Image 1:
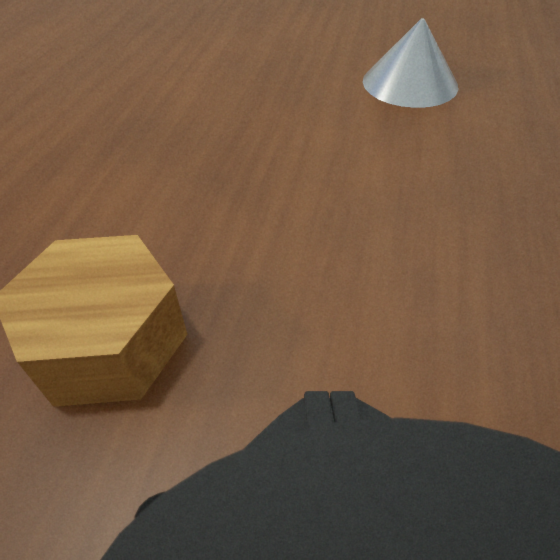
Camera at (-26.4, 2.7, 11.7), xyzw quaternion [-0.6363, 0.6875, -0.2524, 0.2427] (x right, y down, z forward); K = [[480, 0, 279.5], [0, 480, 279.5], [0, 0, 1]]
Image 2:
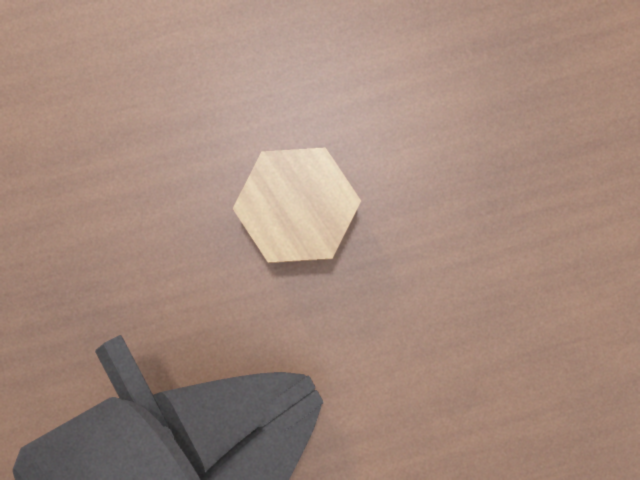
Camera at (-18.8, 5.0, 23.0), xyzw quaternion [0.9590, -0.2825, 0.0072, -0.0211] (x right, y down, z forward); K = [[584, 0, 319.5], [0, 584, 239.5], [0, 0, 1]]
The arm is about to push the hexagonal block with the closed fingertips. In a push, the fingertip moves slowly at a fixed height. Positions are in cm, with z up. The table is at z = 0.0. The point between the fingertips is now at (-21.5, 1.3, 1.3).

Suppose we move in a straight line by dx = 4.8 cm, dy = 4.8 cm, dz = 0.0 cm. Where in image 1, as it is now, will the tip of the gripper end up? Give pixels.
(142, 269)

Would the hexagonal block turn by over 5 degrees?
Yes

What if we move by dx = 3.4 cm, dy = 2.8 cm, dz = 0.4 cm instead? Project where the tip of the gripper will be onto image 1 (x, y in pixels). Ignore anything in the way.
(208, 295)

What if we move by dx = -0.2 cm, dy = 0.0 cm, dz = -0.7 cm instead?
(328, 431)

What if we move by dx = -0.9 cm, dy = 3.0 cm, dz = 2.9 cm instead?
(171, 398)
